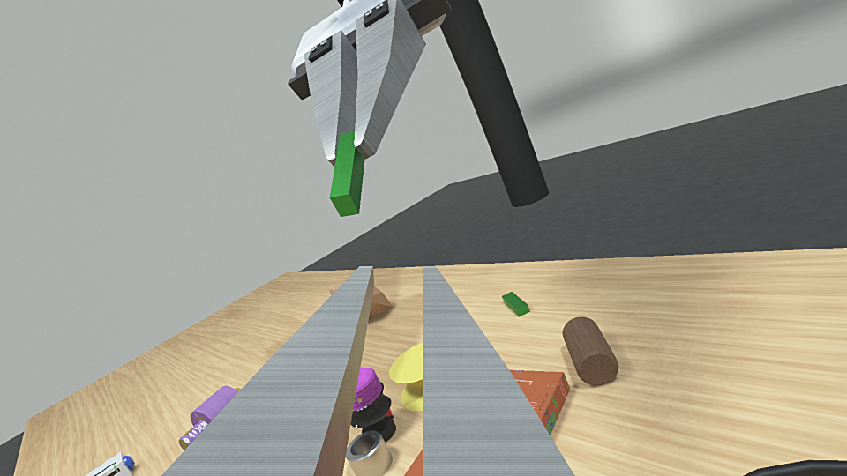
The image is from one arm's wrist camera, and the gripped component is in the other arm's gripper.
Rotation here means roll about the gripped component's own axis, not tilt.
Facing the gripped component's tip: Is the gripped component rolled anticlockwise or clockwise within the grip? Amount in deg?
Clockwise, 17°
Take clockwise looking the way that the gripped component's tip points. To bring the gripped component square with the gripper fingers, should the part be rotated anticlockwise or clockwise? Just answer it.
Clockwise
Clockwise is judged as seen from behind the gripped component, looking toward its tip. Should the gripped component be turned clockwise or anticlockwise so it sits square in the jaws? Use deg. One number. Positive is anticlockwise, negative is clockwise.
-17
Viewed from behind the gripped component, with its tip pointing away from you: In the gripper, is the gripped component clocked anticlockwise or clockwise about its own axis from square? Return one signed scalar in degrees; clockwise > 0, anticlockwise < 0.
-17
